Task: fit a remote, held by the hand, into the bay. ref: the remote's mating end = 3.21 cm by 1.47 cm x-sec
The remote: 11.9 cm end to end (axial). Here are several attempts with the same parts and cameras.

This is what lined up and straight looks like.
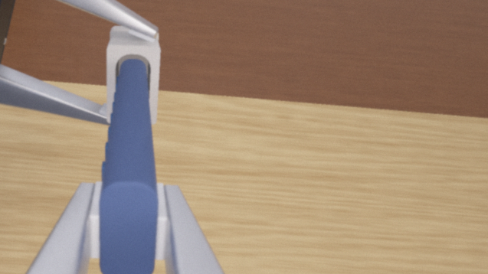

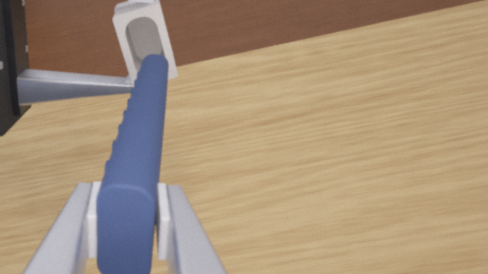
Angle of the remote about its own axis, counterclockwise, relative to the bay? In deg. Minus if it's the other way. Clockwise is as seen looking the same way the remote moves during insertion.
-18
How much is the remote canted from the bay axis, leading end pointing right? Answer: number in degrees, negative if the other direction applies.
6
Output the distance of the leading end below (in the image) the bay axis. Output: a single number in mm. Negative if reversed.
14.1

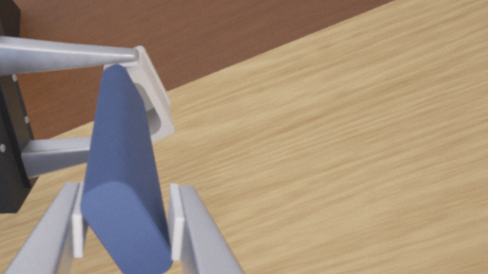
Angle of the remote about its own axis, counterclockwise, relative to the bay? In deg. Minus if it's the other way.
1
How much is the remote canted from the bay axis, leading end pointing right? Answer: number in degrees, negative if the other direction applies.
-3
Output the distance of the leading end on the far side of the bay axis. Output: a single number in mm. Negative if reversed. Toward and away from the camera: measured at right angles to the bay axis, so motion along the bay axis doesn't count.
-15.5

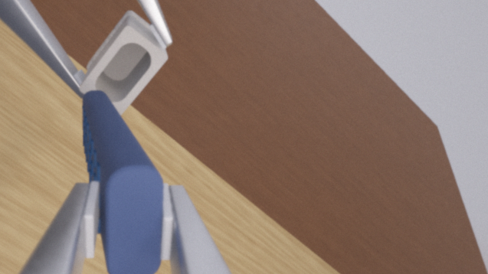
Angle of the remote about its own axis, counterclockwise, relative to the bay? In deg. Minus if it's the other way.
36
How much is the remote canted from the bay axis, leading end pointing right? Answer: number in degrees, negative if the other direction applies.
-9
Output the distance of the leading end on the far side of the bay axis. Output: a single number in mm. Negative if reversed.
27.9

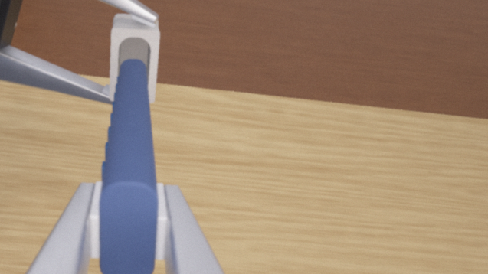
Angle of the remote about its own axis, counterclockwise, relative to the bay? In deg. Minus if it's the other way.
1
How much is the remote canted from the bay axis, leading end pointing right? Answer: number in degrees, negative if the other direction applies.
0
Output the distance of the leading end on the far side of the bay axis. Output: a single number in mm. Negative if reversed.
5.1

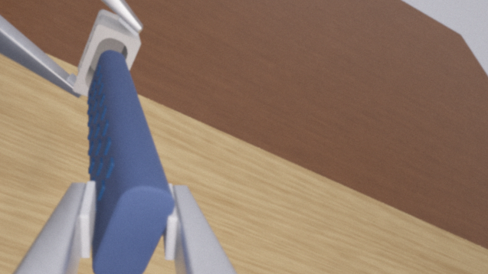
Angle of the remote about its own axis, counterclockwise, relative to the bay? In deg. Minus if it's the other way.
3
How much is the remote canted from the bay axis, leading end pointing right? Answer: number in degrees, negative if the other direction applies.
-5
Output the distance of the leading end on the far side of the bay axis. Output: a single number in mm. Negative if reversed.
-2.2

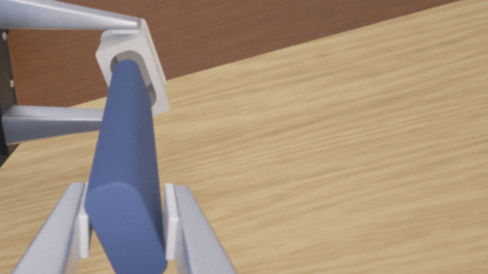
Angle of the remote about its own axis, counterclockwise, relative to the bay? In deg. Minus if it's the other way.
0
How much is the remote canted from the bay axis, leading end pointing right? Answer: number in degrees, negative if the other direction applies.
0
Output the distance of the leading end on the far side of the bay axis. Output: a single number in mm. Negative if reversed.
2.1

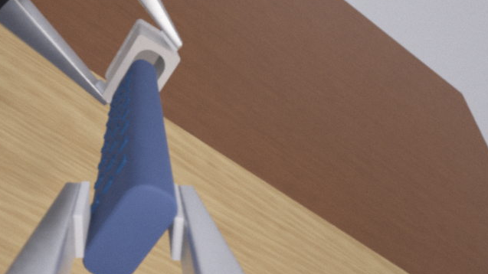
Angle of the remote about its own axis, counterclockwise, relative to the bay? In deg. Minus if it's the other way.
1
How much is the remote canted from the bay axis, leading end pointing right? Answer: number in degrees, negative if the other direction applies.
0
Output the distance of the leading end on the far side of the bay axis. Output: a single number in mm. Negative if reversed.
-1.1
